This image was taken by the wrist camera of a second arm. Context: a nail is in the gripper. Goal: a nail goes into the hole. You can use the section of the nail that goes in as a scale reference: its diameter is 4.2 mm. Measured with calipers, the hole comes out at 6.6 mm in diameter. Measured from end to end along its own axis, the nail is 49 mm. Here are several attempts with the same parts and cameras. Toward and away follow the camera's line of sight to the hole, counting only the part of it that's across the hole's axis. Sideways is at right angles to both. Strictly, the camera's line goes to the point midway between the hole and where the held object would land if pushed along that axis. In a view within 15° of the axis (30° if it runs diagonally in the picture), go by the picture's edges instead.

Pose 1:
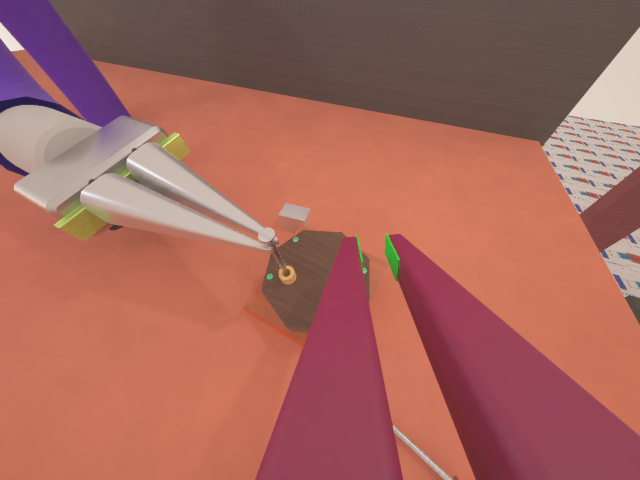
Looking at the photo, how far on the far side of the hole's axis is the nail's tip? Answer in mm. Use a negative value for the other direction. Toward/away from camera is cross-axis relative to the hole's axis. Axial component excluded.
0.0
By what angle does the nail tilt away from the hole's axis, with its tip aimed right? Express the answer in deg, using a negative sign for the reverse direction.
0
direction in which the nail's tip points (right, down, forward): [0.06, 0.49, 0.87]
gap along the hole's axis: 3.6 mm

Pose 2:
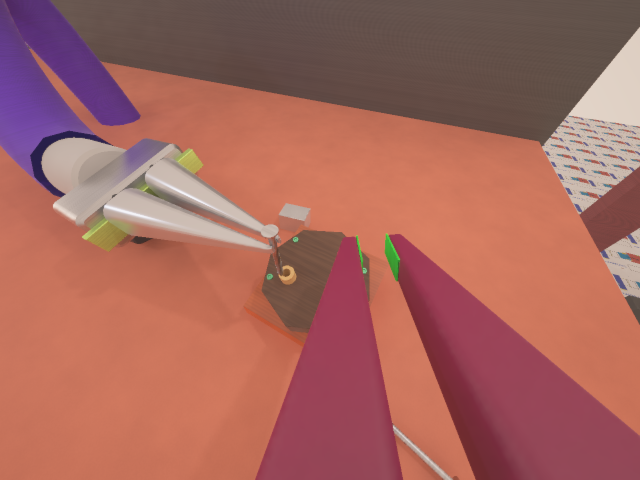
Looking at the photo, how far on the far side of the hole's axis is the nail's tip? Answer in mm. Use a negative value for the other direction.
-3.6
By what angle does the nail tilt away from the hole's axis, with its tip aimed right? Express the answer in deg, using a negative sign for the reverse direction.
-8
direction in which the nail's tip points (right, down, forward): [-0.02, 0.60, 0.80]
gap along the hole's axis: 6.0 mm

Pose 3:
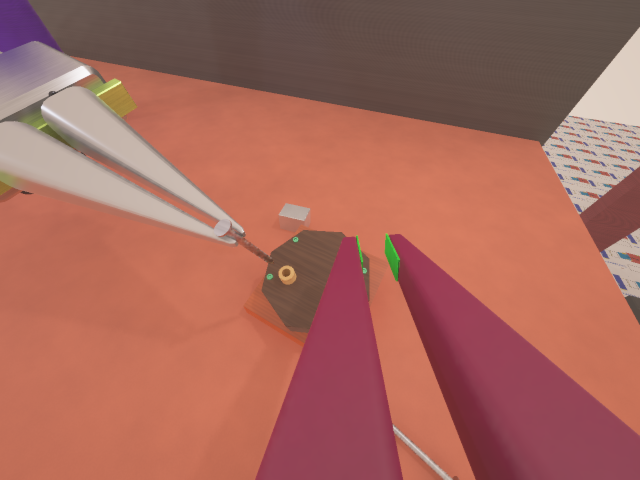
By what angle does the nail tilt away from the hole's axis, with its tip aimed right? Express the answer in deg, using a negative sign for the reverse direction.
14
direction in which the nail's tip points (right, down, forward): [0.31, 0.41, 0.86]
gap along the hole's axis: 20.6 mm

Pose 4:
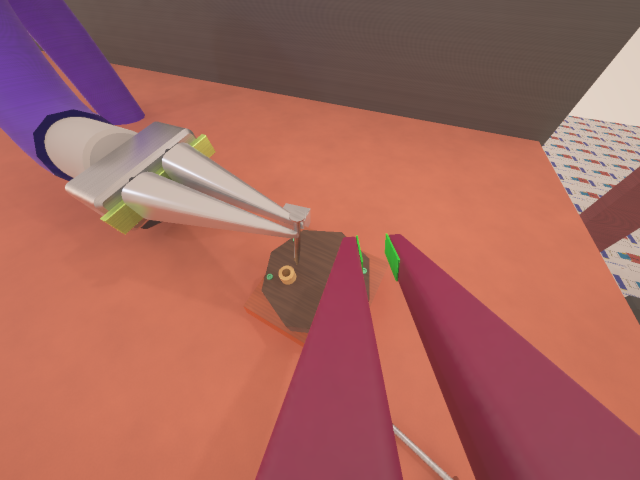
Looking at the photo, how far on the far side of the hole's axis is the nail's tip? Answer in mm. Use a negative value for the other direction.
1.1
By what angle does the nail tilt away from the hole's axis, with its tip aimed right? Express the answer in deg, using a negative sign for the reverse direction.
-12
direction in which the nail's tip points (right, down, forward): [-0.09, 0.63, 0.77]
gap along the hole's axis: 2.9 mm

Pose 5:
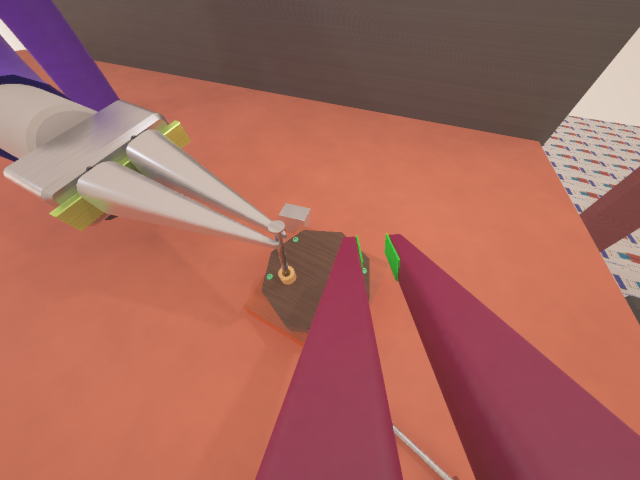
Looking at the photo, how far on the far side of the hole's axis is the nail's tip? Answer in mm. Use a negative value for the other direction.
-3.1
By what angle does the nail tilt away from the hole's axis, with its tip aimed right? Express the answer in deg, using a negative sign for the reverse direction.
-8
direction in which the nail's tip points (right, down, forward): [-0.02, 0.62, 0.79]
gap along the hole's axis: 5.3 mm

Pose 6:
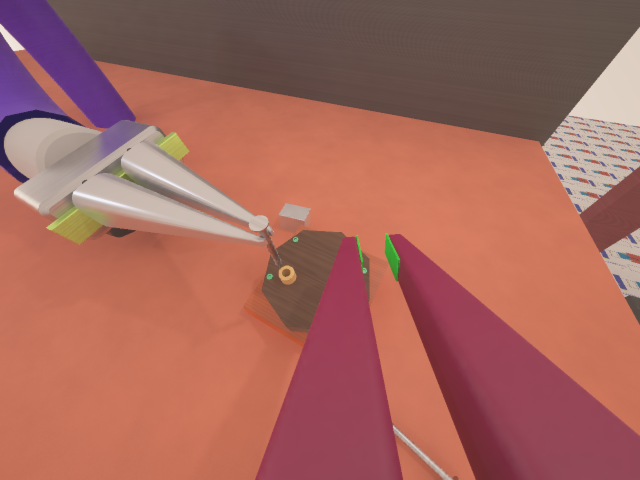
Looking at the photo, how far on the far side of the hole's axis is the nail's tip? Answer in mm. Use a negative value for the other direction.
-4.4
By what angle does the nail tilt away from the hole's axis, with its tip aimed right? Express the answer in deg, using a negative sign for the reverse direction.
-1
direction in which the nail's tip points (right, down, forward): [0.06, 0.51, 0.86]
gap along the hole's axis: 19.4 mm
